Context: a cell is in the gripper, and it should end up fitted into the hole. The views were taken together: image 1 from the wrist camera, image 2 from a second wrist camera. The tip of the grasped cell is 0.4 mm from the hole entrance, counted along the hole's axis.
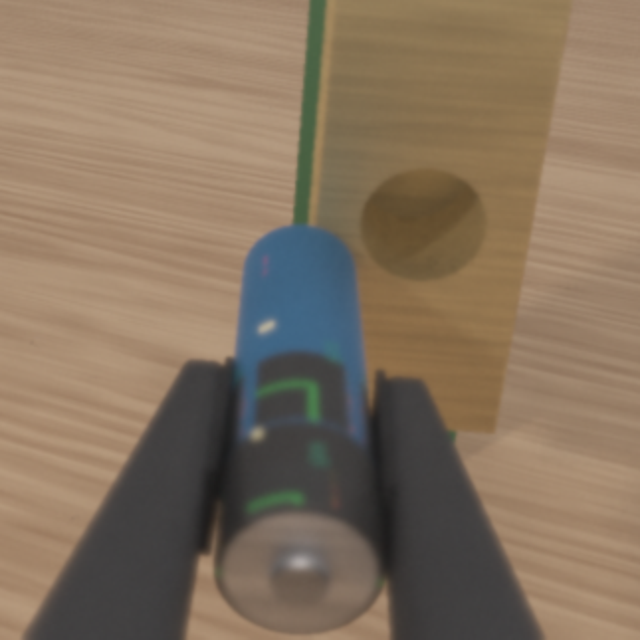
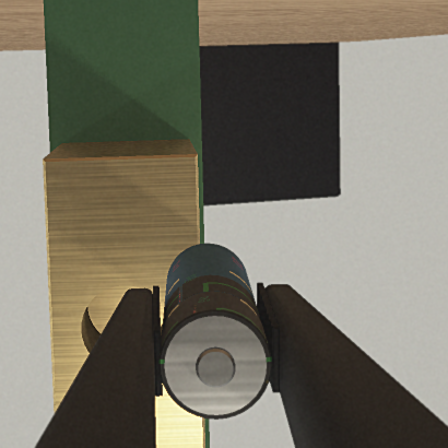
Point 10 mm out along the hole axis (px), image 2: (123, 343)
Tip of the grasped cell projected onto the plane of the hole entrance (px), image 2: (207, 282)
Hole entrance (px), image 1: (423, 226)
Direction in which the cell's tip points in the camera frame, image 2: [0.04, -0.11, 0.99]

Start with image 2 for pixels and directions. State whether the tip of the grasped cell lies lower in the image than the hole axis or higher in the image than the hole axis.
Higher

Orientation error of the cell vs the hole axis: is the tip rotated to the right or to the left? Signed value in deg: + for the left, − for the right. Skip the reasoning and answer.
-2
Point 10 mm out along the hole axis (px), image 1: (429, 265)
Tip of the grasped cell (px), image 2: (207, 282)
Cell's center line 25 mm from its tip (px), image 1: (299, 392)
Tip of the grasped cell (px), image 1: (299, 273)
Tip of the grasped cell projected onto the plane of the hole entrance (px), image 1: (299, 272)
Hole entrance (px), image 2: (125, 328)
